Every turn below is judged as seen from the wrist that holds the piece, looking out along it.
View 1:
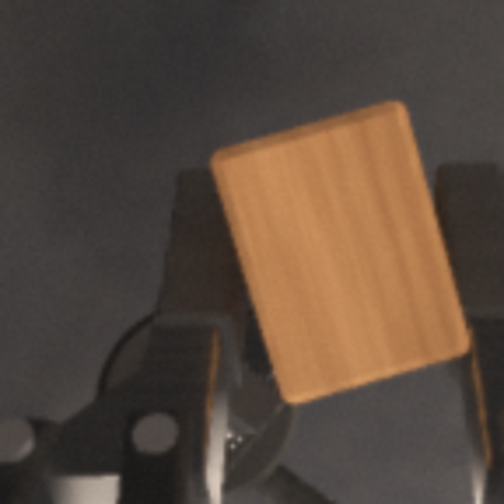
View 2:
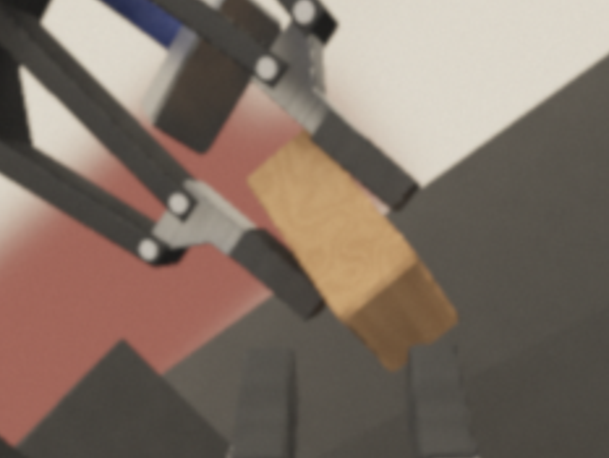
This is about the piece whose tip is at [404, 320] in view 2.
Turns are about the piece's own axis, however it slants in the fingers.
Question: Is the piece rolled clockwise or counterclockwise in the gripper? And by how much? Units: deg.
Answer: Counterclockwise, 15°
